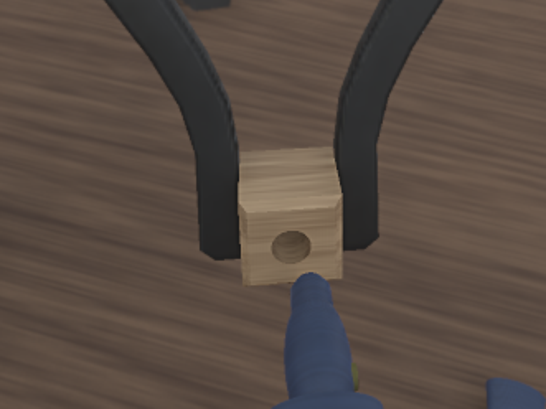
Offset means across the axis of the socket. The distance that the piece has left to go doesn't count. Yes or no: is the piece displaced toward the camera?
No
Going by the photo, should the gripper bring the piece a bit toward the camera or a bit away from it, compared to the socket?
A bit toward the camera, 1 mm.
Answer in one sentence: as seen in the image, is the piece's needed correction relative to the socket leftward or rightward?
Its needed correction is leftward.
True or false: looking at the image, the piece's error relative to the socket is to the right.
True
